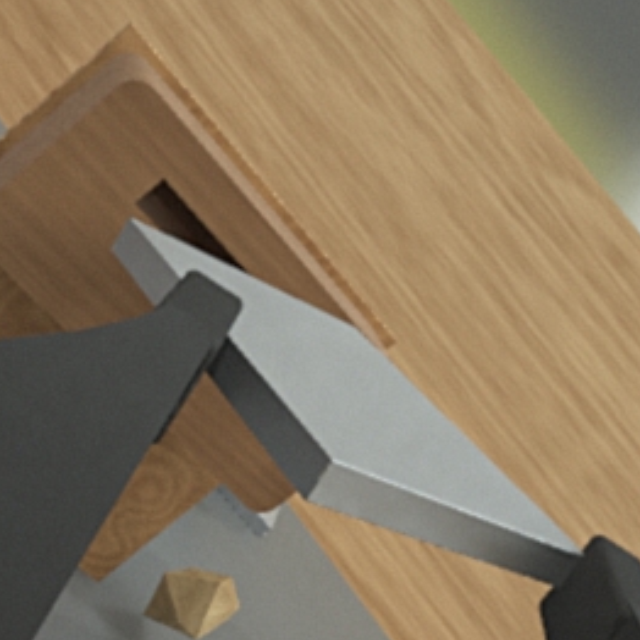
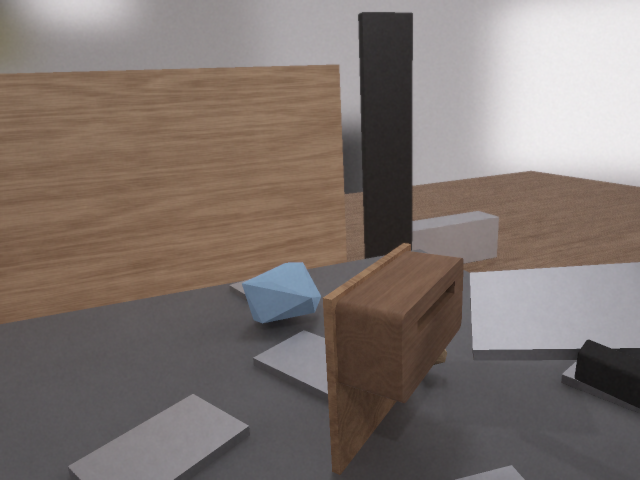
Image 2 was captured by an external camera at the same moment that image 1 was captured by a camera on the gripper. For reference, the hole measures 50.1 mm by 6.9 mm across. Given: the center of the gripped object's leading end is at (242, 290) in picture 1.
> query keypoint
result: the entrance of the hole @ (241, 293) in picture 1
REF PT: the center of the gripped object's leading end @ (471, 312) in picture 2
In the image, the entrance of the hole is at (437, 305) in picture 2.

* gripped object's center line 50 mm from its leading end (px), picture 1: (378, 441)
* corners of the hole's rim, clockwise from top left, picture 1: (134, 203), (163, 177), (338, 374), (311, 396)
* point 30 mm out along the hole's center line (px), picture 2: (505, 318)
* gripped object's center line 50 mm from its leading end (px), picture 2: (602, 308)
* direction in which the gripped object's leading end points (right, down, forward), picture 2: [-0.94, 0.09, 0.33]
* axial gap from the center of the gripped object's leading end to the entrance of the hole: 17 mm
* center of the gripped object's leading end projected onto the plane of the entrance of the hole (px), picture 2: (433, 305)
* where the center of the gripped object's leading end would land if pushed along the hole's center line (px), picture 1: (231, 260)
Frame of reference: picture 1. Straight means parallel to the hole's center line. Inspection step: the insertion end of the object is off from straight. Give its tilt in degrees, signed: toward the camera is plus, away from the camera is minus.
11.9°
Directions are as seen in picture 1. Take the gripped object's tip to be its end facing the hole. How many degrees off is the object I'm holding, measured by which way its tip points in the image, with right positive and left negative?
-12.5°
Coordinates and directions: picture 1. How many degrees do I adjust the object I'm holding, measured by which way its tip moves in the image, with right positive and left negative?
12.5°
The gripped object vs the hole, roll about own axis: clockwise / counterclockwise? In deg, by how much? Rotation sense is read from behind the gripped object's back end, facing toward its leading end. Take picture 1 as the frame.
counterclockwise, 18.2°
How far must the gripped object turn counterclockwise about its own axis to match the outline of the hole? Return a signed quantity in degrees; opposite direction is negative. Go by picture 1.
-18.2
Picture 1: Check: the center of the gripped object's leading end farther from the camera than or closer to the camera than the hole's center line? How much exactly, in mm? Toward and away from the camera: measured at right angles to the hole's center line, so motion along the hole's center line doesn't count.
closer, 7 mm
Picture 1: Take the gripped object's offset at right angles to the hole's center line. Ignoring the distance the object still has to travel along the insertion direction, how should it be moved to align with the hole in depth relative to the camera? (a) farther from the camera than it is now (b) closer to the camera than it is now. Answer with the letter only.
a
